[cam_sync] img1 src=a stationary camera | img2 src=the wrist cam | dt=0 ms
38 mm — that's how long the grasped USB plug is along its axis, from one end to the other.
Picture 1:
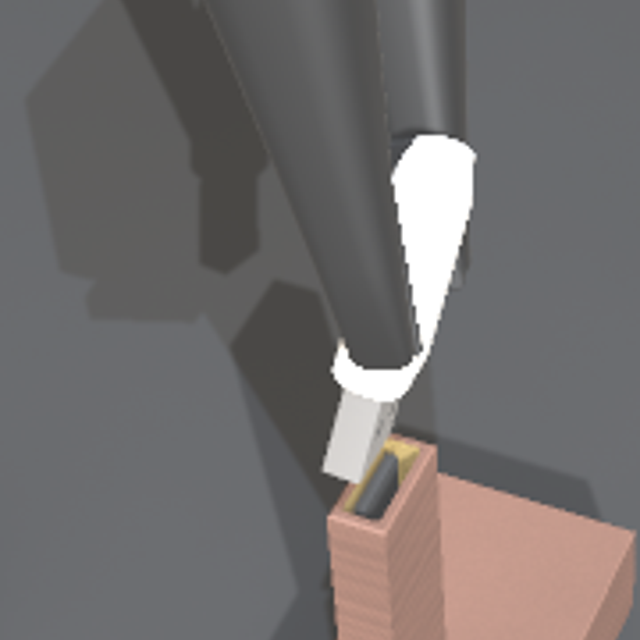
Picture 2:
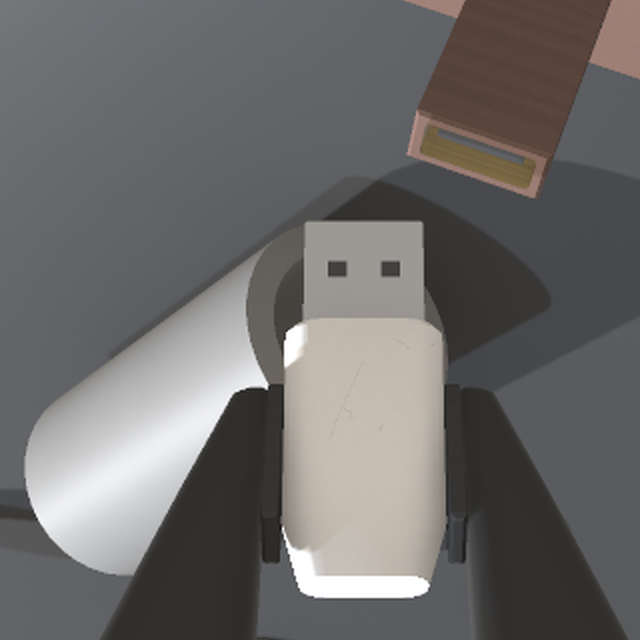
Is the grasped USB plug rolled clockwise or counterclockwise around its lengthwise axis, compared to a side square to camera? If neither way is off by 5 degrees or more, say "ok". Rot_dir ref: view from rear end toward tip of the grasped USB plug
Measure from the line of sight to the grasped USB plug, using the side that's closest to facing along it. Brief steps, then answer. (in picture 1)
Across its tip, its midline runs from (337, 446) to (374, 460)
Square to the camera, that would run from (336, 448) to (375, 458)
So it's rolled about 9° clockwise
=> Clockwise
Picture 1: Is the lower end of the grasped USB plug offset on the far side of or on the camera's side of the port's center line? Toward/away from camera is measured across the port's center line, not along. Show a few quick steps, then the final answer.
Picture 1: tip at (356, 453), port at (382, 479)
Picture 2: tip at (364, 230), port at (477, 157)
Let g be the gap along the axis, d the offset away from picture 1's camera, and s the offset to the right in picture 1
s ≈ -2.8 mm
In picture 1 it looks 3.1 mm out along the axis: 0.66 g + 0.75 d + 0.01 s = 3.1
In picture 2 it looks 11.3 mm out along the axis: 0.75 g - 0.35 d + 0.56 s = 11.3
Solving: g = 13.5 mm, d = -7.7 mm
=> Camera's side
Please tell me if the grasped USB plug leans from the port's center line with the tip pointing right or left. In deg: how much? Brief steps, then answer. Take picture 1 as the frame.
Tip at (356, 453)
30 mm back along its center line: (418, 224)
If it were straight, that would be at (340, 261)
The difference has a component of 81.6 px right
At about 9.5 px/mm, that's 81.6 / 9.5 = 8.6 mm
Its rear end leans asin(8.6 / 30) = 17° that way, so its tip points left
=> Left, 17 degrees
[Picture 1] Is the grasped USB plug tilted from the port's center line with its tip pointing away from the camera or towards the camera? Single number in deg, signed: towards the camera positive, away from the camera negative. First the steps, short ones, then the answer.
If it were straight, the grasped USB plug would be seen about 42° from end-on
It's seen about 57° from end-on
Its rear end leans 57 - 42 = 15° away from the camera, so its tip points towards the camera
=> 15
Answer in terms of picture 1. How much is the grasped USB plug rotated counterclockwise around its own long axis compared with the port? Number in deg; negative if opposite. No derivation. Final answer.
6
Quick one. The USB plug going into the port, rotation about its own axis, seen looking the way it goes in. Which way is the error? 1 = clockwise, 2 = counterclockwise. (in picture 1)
2
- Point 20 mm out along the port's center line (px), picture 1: (373, 362)
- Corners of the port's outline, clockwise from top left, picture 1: (384, 437), (422, 448), (379, 522), (341, 510)
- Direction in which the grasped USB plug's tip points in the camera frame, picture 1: [-0.25, 0.84, 0.49]
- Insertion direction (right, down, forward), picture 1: [0.02, 0.70, 0.71]
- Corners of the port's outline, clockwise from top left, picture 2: (425, 123), (537, 161), (528, 190), (418, 153)
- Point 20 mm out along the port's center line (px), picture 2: (420, 297)
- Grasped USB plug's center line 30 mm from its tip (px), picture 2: (364, 506)
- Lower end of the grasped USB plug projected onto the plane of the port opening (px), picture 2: (404, 139)
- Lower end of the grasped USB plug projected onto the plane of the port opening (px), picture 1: (362, 530)
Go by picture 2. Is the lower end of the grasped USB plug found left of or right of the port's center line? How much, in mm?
Left, 7.9 mm
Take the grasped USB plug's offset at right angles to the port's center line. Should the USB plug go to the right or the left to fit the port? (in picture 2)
It should go to the right.
